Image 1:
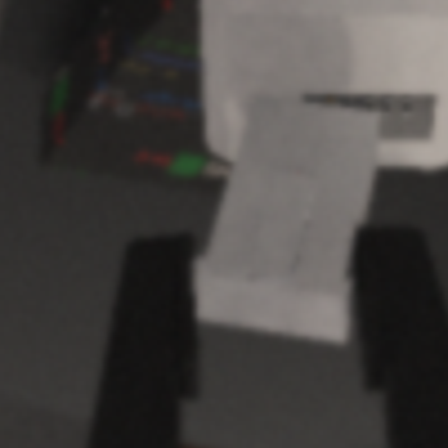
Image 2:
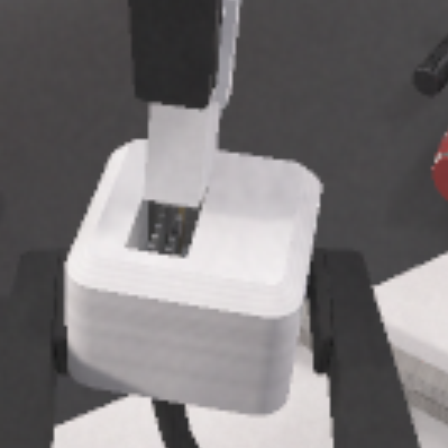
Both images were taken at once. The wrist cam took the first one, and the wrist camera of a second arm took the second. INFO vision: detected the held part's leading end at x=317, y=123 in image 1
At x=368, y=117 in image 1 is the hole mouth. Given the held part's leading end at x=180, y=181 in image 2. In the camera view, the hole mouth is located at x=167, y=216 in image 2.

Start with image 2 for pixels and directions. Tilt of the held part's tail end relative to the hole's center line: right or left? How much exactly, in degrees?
2 deg right
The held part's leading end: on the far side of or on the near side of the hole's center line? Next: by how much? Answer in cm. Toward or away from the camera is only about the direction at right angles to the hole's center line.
0.52 cm to the far side
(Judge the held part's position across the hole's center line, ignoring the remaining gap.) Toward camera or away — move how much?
5.2 mm toward the camera.
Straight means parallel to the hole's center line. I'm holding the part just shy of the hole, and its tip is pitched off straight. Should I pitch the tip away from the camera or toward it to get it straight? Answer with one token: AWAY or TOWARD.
AWAY
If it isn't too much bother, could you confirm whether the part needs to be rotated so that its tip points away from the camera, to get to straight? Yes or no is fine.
Yes
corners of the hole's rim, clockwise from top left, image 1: x=303, y=92, x=436, y=95, x=431, y=142, x=302, y=140
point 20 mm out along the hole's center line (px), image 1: x=372, y=271
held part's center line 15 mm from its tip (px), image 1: x=288, y=234
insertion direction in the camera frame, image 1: [0.04, -0.71, 0.70]
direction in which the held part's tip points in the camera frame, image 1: [0.22, -0.70, 0.68]
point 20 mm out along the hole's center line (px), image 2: x=175, y=67
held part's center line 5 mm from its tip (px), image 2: x=183, y=143
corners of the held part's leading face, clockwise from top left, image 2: x=163, y=155, x=214, y=163, x=198, y=210, x=142, y=201
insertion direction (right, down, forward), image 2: [-0.04, 0.83, 0.55]
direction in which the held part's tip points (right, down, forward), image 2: [-0.08, 0.91, 0.40]
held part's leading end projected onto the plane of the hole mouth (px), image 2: x=179, y=190
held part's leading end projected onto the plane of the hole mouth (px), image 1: x=317, y=114
